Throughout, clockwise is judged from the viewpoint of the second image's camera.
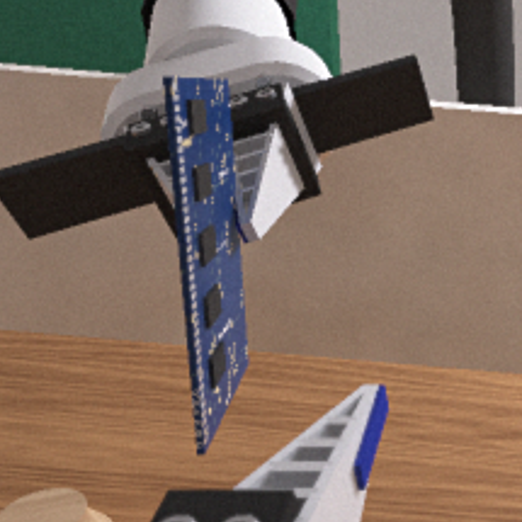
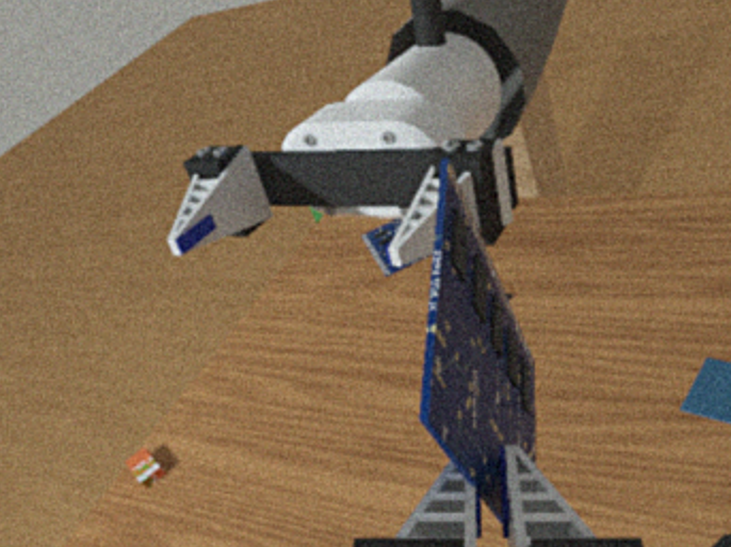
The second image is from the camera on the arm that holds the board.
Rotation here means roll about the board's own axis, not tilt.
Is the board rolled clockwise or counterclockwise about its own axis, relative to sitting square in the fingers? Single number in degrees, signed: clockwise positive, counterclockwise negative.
-17

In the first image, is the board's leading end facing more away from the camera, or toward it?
Toward
